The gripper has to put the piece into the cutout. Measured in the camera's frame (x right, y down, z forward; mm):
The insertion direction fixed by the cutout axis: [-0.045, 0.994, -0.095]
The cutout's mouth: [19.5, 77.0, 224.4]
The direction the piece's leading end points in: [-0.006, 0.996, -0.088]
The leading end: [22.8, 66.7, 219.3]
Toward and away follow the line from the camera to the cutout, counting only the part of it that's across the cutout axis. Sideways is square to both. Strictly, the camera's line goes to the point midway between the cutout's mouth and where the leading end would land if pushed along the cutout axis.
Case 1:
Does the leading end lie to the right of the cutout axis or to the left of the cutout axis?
right
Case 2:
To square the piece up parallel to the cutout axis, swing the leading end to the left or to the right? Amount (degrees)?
left, 2°
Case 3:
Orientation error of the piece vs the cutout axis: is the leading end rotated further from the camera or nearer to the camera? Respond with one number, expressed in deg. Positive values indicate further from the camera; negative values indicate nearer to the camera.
1
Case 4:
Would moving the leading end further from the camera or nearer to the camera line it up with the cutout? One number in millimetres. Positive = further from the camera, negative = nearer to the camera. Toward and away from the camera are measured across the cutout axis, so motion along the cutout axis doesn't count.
5.8
